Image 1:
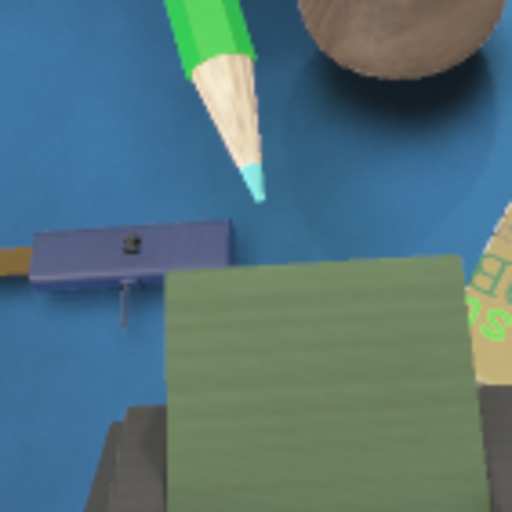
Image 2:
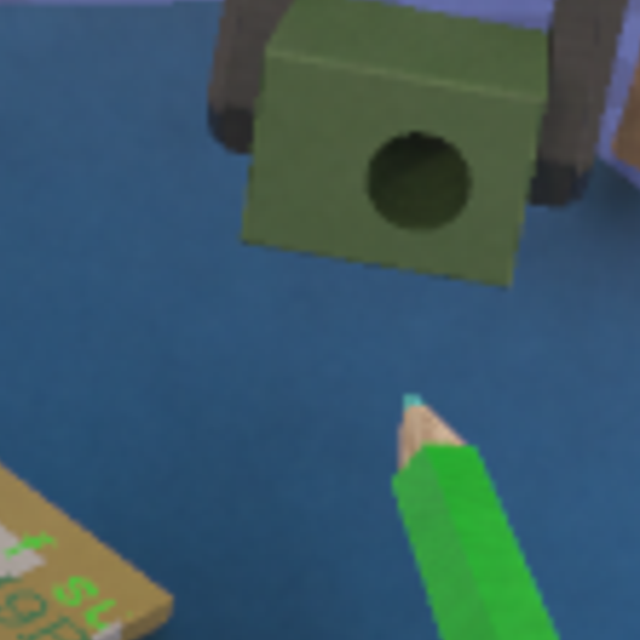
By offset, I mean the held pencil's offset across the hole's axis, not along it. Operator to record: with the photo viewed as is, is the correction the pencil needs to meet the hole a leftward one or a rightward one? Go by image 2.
Leftward
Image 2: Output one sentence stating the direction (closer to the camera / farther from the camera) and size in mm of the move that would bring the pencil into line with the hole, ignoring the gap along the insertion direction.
Move it 19.4 mm closer to the camera.
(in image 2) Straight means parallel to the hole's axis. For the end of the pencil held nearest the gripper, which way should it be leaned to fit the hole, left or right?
left
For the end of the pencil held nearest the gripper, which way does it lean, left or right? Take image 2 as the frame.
right
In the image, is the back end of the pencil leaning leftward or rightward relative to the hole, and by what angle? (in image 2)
Rightward, 13°
